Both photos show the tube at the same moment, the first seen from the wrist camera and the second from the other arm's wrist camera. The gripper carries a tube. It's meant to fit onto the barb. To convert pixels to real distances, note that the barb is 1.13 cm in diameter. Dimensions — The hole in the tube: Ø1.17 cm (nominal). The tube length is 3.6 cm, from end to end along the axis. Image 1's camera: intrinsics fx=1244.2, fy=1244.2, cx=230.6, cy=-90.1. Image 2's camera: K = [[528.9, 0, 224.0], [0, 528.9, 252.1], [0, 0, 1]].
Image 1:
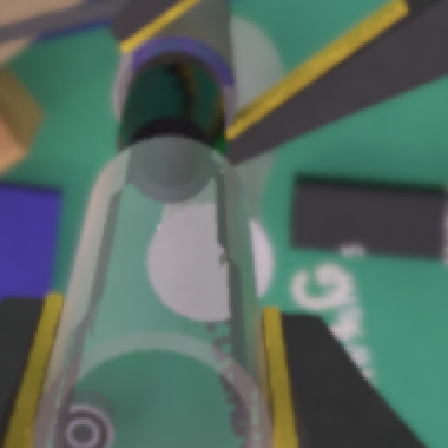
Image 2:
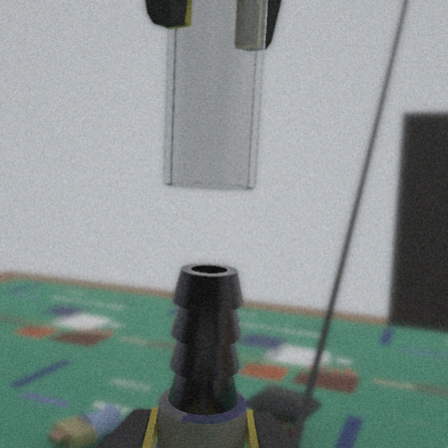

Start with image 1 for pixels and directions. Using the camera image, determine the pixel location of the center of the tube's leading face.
[169, 213]
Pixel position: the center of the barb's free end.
[170, 159]
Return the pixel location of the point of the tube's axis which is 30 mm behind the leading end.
[157, 390]
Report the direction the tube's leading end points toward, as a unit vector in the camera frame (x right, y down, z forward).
[-0.02, -0.13, 0.99]
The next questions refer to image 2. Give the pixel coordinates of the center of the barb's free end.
[209, 269]
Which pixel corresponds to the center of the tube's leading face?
[209, 186]
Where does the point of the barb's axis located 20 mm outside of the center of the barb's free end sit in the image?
[215, 135]
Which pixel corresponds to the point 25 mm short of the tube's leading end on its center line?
[217, 6]
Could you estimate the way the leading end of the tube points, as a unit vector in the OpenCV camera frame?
[-0.05, 0.98, 0.19]
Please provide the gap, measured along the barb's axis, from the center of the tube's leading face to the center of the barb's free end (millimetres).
12.6 mm
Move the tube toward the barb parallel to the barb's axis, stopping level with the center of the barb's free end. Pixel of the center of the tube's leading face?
[205, 268]
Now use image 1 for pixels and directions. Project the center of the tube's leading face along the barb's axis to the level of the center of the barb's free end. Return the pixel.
[172, 165]
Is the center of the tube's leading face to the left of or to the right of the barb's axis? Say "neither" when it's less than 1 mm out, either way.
neither
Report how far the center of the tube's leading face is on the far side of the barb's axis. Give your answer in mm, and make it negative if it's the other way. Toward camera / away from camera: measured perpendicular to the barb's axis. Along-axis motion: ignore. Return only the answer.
0.5
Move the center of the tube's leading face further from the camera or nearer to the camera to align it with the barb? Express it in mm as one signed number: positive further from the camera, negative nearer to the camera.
-0.5
